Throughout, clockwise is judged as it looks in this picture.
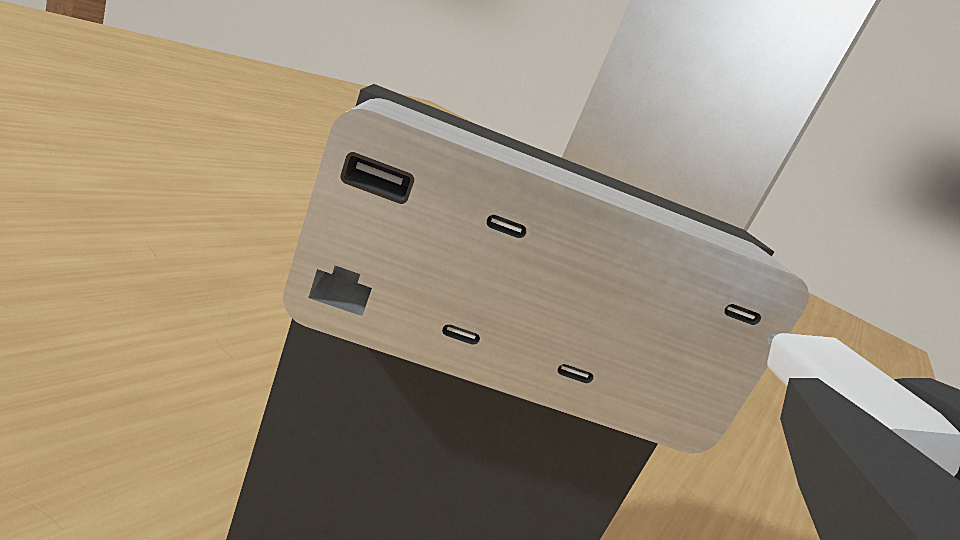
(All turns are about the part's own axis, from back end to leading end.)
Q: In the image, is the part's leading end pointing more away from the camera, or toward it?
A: away

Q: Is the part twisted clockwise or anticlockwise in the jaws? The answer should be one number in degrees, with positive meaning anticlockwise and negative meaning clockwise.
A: -4.3
